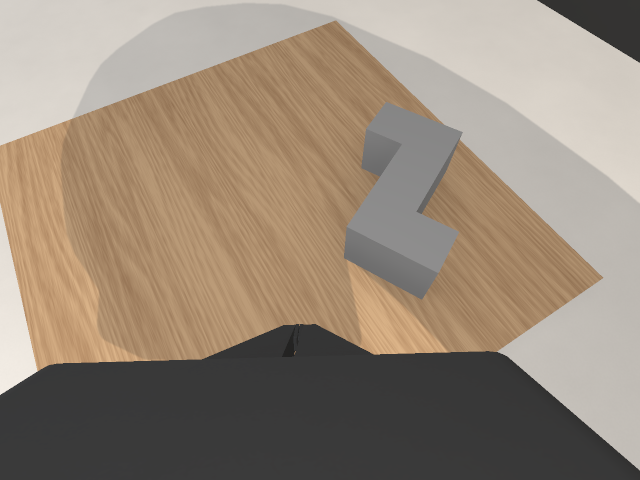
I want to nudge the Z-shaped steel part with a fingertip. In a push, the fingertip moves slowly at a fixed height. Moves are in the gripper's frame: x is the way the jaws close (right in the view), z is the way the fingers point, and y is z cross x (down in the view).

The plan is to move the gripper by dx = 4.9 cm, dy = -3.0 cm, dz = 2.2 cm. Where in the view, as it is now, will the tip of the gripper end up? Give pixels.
(401, 250)

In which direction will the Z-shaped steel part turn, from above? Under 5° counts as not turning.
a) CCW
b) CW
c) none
a
